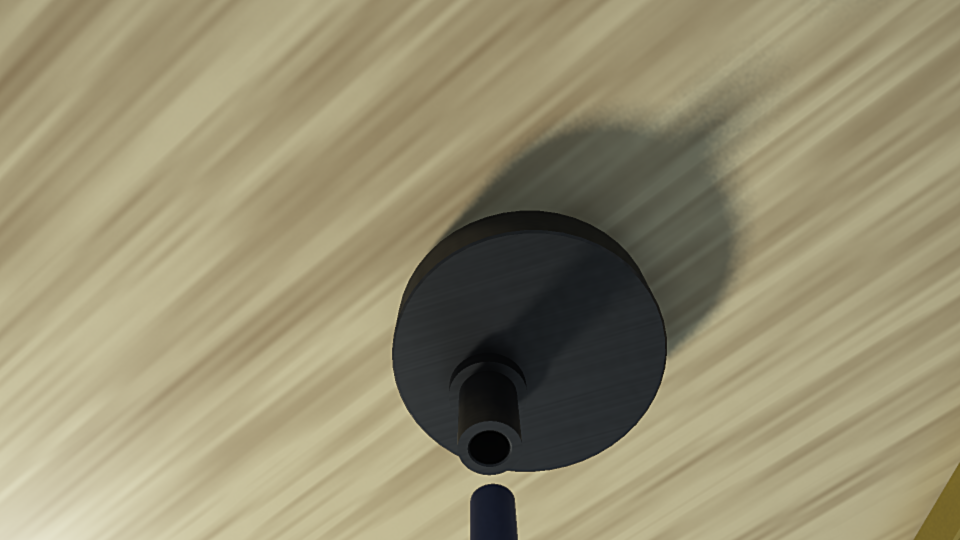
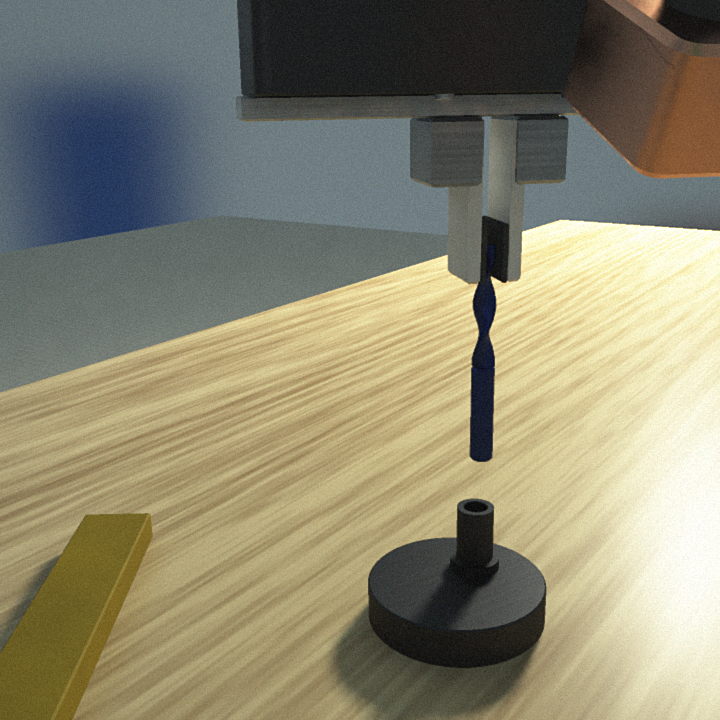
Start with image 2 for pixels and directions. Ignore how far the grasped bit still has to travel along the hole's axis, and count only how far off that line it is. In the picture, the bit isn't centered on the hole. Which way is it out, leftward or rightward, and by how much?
Rightward, 1 mm

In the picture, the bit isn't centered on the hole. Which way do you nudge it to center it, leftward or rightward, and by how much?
Leftward, 1 mm

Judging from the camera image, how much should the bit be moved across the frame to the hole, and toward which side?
1 mm toward the left

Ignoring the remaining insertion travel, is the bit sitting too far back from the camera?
No.

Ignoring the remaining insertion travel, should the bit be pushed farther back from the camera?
Yes.

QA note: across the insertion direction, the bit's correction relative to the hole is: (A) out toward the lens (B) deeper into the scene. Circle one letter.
B
